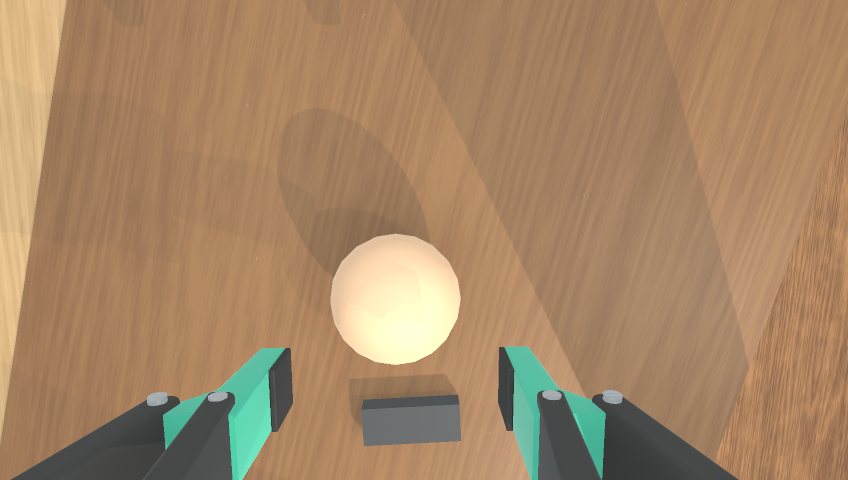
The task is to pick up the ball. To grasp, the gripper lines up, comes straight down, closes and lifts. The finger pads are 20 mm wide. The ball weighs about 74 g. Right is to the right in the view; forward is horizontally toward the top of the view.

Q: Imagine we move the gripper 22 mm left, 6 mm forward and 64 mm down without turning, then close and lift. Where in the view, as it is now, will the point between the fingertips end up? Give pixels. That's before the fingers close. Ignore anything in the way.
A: [356, 305]

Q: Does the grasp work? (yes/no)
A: no

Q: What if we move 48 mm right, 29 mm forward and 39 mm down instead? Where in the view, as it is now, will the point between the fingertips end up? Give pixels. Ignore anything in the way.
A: [520, 268]

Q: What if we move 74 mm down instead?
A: [404, 311]
